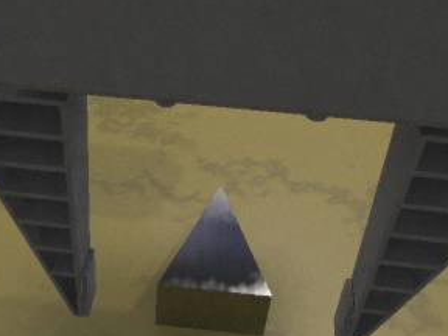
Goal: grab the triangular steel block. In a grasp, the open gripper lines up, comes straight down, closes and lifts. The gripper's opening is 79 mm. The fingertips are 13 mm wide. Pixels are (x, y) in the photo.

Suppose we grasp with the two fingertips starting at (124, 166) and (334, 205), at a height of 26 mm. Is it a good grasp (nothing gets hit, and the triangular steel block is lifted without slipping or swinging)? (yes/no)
no
